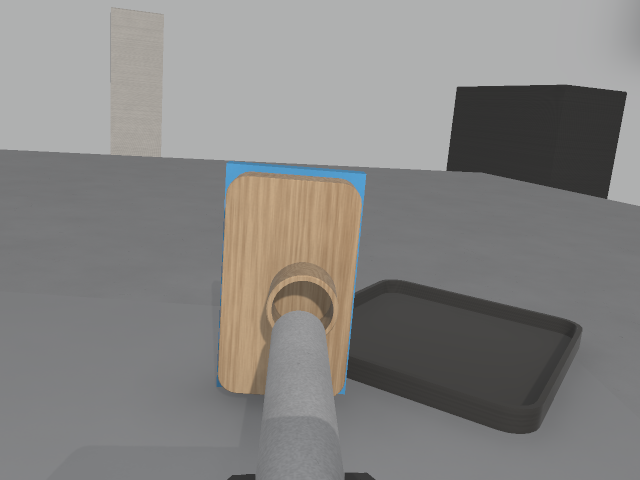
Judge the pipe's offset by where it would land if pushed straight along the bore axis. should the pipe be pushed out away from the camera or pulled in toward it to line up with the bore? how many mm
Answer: pulled in toward the camera, 5.2 mm
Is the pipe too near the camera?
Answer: No
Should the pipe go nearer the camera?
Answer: Yes
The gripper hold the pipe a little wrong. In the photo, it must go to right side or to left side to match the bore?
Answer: Right side
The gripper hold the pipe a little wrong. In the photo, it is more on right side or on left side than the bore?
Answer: Left side
